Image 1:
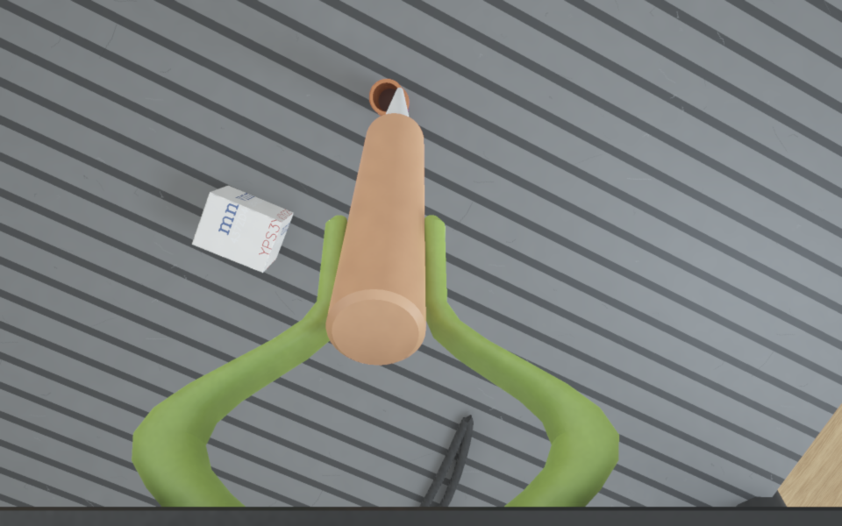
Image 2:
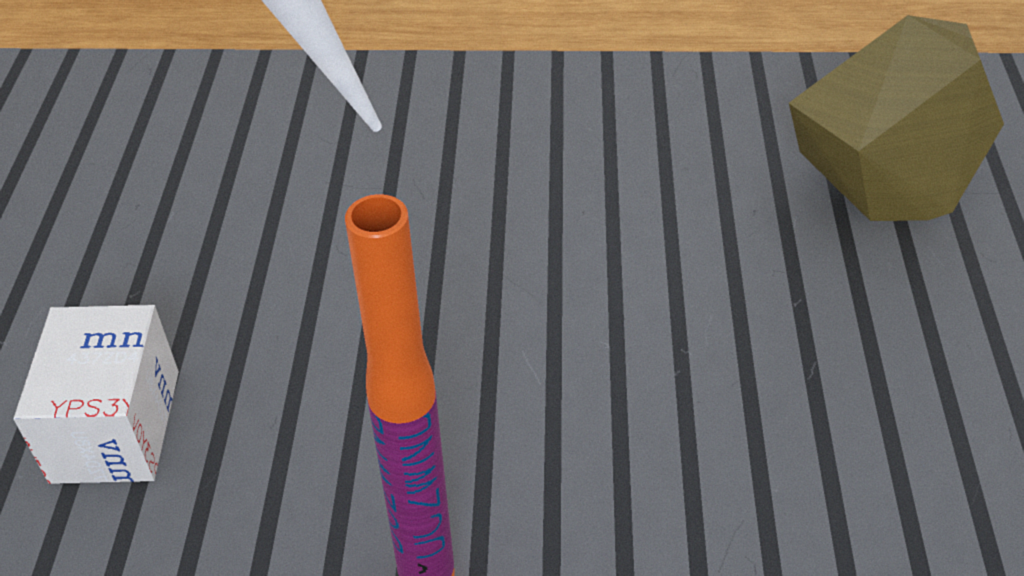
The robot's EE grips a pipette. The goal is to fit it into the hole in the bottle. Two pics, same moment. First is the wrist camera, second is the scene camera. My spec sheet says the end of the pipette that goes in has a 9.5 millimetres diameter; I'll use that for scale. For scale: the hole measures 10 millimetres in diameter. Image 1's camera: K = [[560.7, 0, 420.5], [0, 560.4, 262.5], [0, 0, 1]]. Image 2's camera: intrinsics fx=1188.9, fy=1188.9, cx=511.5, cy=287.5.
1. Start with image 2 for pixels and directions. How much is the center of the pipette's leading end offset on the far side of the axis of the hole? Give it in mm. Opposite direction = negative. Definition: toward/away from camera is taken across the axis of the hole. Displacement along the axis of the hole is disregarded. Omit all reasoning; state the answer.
-5
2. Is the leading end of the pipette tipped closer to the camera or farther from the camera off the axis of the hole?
Farther
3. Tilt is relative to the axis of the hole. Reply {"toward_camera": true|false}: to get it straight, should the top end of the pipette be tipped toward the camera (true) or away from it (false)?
{"toward_camera": false}
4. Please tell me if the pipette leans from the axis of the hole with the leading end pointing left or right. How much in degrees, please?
19.6 degrees right
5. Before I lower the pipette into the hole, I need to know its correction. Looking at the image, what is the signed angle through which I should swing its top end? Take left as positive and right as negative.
-19.6°
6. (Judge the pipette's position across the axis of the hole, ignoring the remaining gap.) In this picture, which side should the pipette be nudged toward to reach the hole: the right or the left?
It should be nudged toward the left.
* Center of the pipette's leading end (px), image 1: [399, 90]
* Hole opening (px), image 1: [386, 97]
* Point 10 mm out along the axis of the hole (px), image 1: [385, 96]
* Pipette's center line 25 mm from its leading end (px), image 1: [397, 119]
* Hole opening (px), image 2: [376, 214]
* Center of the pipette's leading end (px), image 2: [376, 127]
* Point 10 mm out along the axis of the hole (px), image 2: [370, 176]
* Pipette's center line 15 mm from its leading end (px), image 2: [339, 70]
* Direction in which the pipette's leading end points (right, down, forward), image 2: [0.34, 0.54, 0.77]
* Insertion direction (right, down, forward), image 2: [0.02, 0.68, 0.73]
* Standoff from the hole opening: 26 mm
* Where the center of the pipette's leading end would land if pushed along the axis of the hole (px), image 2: [390, 228]
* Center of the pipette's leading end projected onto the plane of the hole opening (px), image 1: [401, 94]
